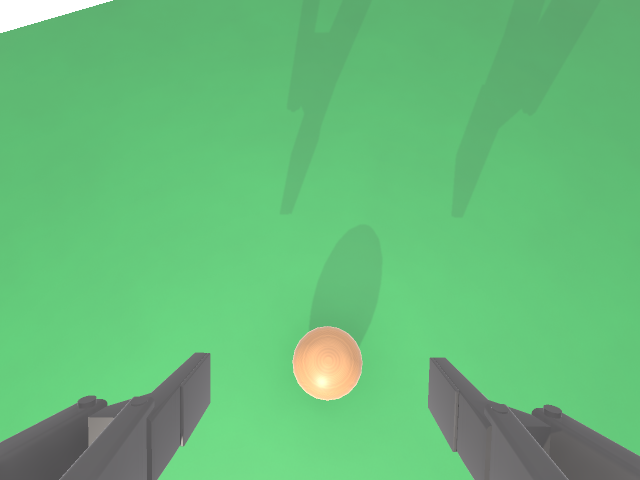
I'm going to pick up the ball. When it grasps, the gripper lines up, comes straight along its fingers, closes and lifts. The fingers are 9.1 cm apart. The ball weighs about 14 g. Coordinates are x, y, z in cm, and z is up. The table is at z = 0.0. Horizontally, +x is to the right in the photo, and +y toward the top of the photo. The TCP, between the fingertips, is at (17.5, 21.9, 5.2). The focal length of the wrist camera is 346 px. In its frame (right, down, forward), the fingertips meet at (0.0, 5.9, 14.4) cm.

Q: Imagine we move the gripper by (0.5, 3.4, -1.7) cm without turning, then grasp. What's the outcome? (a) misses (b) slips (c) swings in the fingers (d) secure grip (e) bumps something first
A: a
